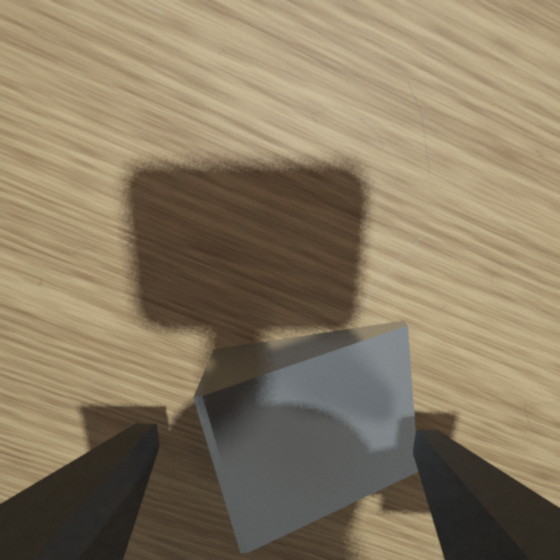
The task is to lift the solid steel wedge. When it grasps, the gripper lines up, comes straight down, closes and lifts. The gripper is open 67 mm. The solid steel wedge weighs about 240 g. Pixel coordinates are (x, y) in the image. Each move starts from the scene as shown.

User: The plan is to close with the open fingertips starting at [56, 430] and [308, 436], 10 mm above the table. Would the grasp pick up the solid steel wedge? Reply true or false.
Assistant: false

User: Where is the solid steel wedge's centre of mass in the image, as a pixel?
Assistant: [298, 430]

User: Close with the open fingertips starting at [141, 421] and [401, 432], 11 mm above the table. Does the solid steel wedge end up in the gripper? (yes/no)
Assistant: no
